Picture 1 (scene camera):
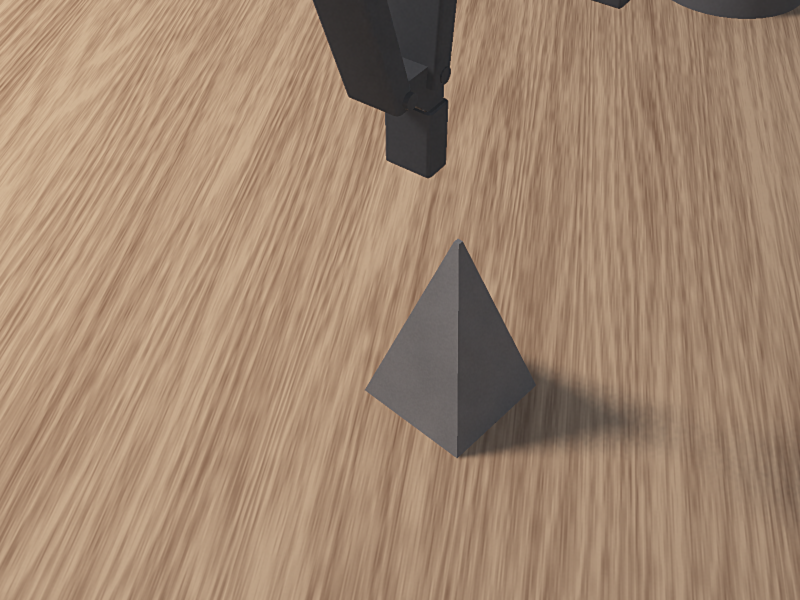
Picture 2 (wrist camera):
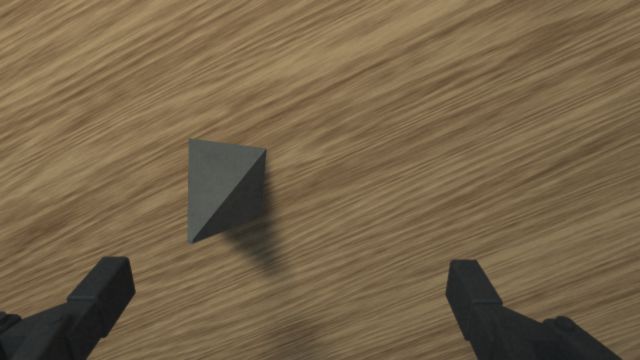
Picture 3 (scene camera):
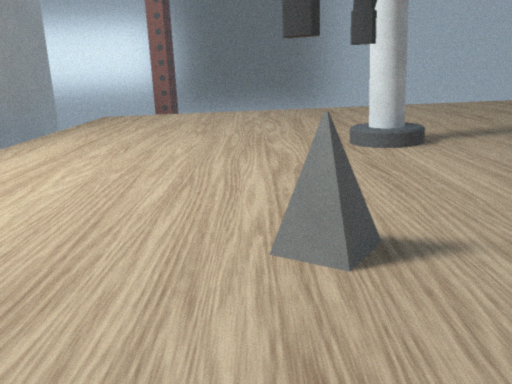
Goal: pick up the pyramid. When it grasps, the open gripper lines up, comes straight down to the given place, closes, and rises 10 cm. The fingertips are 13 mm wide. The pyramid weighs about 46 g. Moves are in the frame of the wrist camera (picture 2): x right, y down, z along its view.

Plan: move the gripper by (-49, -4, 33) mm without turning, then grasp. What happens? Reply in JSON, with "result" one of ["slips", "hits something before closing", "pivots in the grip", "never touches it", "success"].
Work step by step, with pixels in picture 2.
Open fingertips: (55, 248) and (309, 251)
Their height above the table: 76 mm
Way in: clear.
Between the pads: nothing. They close 4 mm short of it.
Answer: {"result": "never touches it"}

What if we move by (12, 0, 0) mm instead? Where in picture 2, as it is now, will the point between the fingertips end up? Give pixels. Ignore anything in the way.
(324, 276)

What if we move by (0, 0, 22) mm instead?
(294, 263)
